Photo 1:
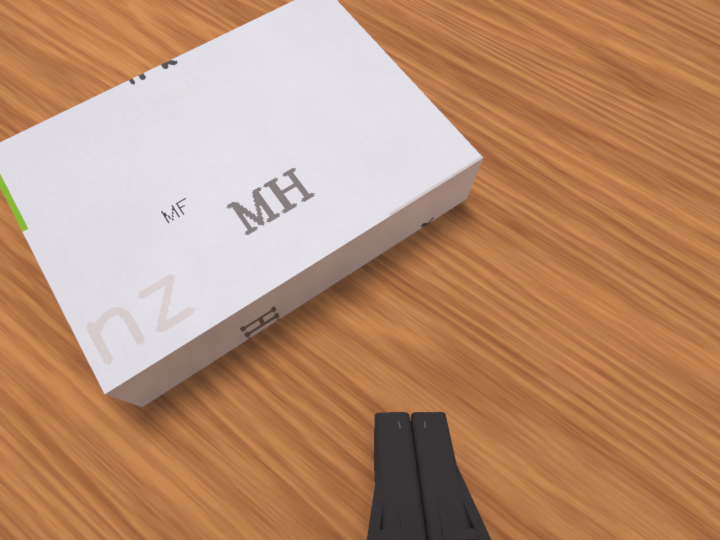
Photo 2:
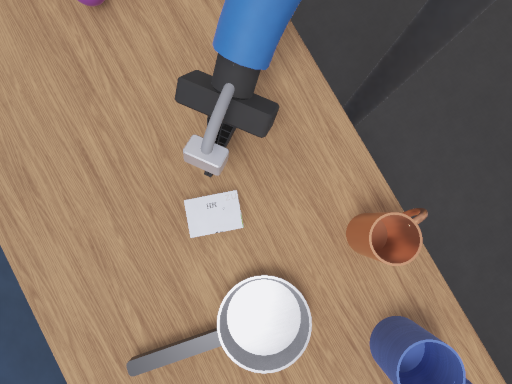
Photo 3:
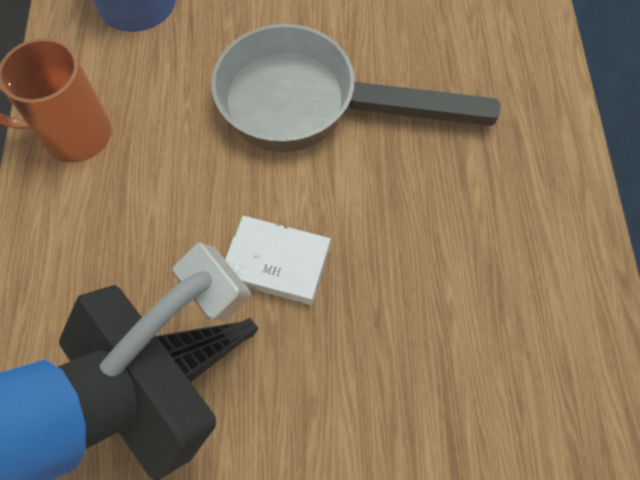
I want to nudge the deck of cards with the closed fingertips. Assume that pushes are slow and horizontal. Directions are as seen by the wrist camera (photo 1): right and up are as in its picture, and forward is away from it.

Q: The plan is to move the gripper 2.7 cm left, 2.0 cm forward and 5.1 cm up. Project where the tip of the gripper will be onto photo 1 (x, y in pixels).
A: (277, 177)

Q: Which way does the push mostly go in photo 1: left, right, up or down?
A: up

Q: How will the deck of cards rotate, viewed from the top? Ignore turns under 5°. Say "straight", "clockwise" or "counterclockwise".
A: counterclockwise
